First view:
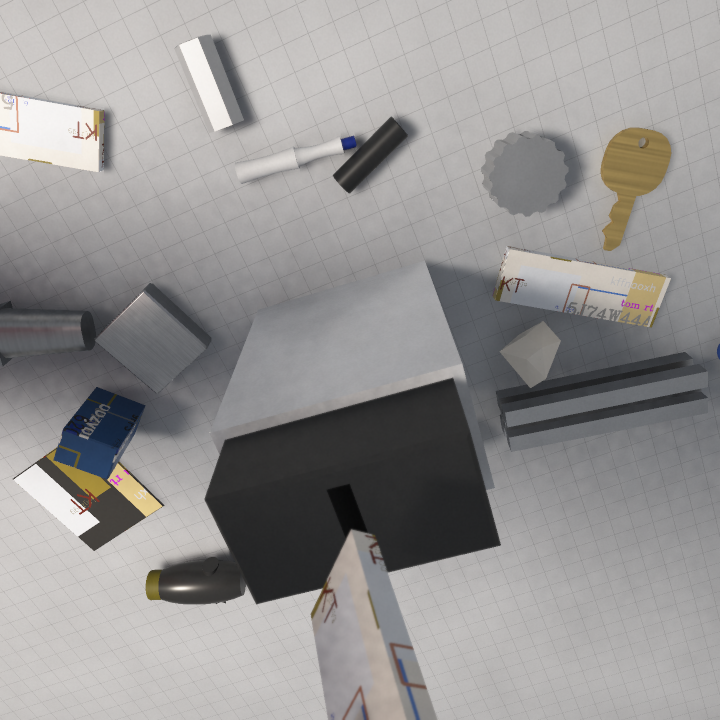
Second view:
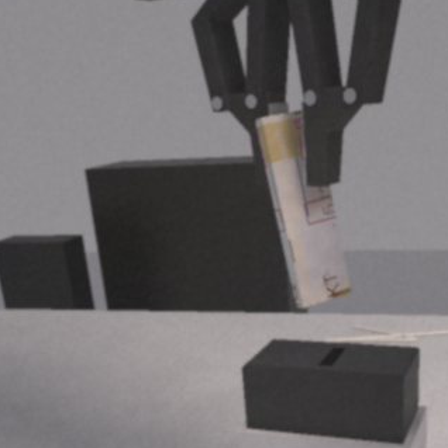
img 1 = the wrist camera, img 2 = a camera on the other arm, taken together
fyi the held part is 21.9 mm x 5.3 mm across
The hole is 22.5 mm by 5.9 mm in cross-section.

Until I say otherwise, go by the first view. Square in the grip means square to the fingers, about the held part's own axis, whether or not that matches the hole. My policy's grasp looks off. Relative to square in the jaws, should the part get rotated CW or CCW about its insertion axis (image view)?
CCW
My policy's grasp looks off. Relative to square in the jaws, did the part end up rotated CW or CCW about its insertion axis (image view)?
CW
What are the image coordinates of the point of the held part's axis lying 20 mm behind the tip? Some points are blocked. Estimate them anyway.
(360, 650)
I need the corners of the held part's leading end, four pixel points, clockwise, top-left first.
(351, 528), (374, 534), (333, 617), (310, 613)
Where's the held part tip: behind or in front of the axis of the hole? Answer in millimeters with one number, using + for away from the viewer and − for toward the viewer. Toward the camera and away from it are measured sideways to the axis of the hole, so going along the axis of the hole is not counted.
-7
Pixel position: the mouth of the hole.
(351, 522)
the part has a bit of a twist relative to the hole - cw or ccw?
cw
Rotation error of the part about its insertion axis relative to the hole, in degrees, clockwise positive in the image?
+41
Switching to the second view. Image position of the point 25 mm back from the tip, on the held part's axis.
(310, 235)
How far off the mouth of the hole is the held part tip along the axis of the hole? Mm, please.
26 mm
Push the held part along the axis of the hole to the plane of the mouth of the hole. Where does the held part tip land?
(326, 362)
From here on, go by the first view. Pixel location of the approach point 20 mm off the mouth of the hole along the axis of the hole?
(351, 581)
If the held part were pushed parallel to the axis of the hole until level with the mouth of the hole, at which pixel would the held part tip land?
(343, 497)
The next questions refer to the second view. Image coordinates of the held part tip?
(324, 300)
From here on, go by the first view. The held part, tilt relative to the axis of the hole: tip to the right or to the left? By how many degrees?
10 degrees left
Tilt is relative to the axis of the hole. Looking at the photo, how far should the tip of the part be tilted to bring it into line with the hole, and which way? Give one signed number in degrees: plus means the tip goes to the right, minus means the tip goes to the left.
10°
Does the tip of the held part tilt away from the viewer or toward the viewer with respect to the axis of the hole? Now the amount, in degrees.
2 degrees away
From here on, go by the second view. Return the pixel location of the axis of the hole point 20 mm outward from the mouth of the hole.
(331, 309)
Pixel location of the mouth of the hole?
(332, 356)
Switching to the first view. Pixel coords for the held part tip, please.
(342, 574)
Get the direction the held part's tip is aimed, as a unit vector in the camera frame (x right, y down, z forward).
[-0.19, -0.38, 0.91]
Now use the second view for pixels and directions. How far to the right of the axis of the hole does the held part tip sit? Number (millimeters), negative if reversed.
-3
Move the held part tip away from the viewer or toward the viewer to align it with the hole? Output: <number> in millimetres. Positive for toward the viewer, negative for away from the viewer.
-7
